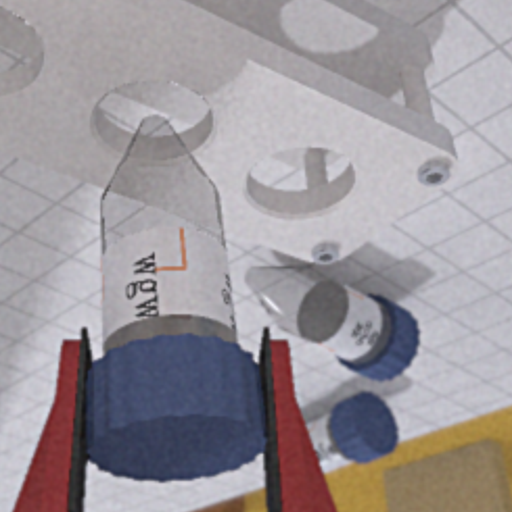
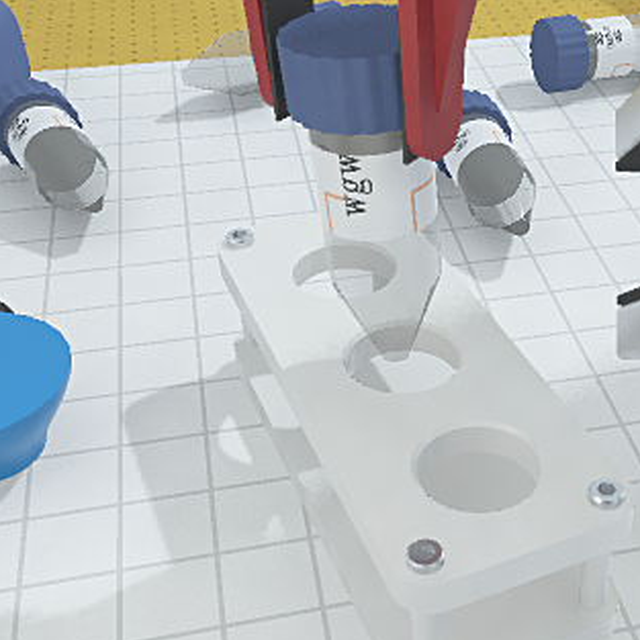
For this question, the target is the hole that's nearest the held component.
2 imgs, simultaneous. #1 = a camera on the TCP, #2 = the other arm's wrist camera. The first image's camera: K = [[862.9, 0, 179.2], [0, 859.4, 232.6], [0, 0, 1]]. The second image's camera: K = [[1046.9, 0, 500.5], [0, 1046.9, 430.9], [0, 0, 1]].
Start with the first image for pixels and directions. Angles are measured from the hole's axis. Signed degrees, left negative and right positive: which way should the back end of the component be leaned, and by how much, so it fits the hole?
-4.0°
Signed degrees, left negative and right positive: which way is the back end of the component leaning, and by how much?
+4.0°
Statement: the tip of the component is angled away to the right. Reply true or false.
false
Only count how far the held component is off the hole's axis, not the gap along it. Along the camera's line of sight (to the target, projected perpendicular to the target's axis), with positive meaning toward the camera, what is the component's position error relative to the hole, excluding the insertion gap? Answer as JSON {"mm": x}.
{"mm": 2.2}
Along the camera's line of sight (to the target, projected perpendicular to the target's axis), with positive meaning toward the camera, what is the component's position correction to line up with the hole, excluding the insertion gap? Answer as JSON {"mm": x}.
{"mm": -2.2}
